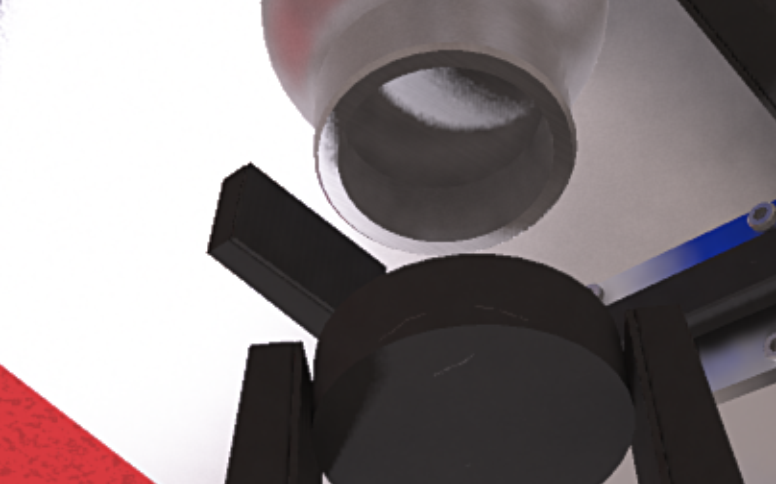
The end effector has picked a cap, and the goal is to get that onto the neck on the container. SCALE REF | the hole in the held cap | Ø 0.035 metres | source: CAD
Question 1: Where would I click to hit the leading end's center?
[467, 366]
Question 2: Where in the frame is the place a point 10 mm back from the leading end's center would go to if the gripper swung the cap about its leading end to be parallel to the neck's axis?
[472, 428]
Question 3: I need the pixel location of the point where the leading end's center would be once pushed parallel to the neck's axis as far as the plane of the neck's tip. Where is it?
[457, 243]
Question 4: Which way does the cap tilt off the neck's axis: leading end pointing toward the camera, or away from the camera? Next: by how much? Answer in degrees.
0 degrees
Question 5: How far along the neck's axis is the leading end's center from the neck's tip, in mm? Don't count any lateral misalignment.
22.9 mm
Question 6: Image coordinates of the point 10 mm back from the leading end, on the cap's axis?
[472, 428]
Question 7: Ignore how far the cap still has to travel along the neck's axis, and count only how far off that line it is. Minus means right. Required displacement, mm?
0.6 mm
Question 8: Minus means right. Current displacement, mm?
-0.6 mm
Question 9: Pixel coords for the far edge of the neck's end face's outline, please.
[453, 254]
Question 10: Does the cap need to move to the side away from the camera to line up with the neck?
No
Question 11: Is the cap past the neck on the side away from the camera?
Yes
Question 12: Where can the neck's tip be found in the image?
[445, 160]
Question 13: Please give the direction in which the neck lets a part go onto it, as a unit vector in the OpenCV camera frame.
[-0.04, -0.75, 0.66]
